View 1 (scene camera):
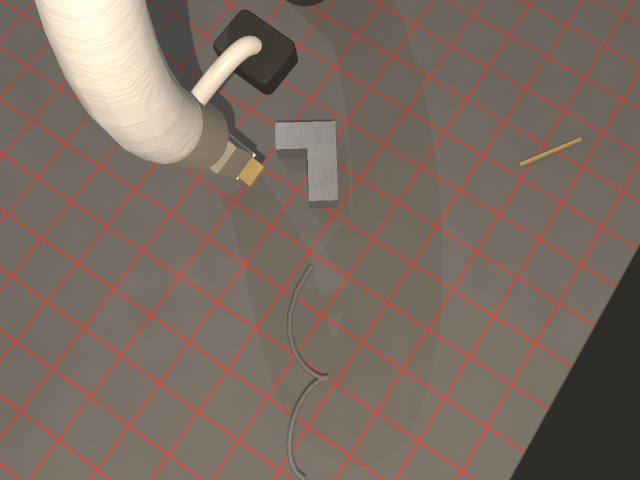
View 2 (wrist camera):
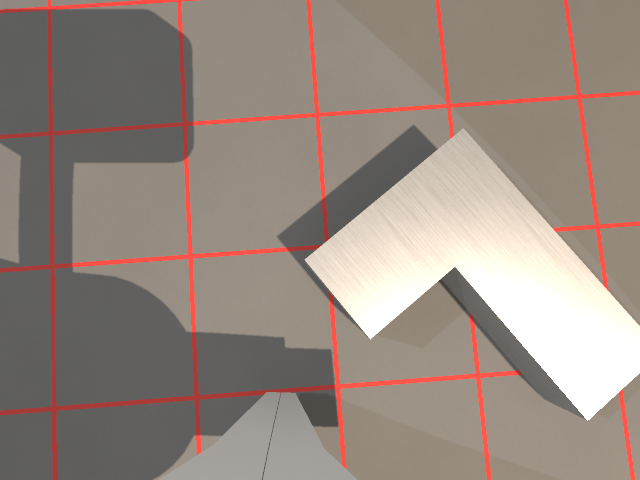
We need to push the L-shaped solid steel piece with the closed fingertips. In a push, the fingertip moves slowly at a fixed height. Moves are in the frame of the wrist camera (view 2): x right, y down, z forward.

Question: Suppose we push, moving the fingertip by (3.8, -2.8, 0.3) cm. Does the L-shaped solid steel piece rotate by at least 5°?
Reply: No

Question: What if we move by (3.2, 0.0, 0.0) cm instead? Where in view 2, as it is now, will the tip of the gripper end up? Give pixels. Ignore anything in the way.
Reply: (389, 404)
